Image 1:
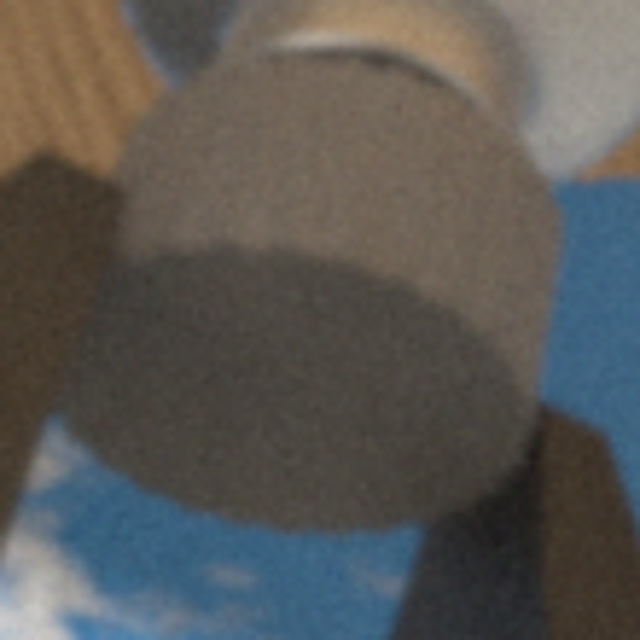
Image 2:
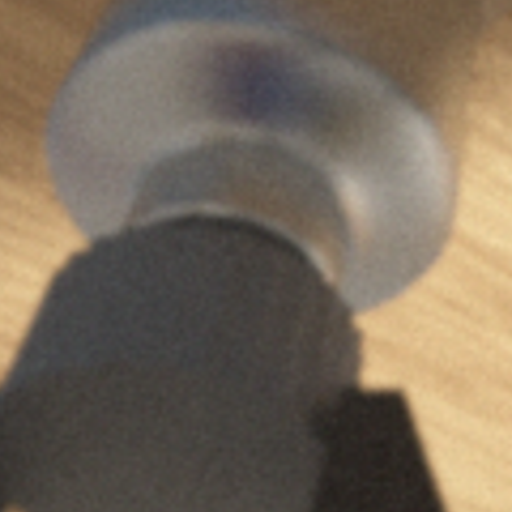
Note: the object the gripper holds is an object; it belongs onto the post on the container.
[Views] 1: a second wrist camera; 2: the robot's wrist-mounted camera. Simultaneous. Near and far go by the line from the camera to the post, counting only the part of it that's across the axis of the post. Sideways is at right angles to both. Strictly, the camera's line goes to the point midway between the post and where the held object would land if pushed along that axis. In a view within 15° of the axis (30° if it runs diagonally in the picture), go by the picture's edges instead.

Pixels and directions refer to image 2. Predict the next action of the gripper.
It's lined up and straight, so slide it straight on.
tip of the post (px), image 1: (357, 154)
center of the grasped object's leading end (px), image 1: (345, 214)
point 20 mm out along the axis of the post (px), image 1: (283, 395)
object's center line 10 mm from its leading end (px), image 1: (308, 334)
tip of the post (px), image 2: (223, 292)
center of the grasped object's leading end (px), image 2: (207, 338)
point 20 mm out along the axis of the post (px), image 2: (169, 469)
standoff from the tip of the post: 5 mm
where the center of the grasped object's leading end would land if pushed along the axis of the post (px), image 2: (220, 294)
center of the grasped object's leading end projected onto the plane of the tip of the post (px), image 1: (363, 154)
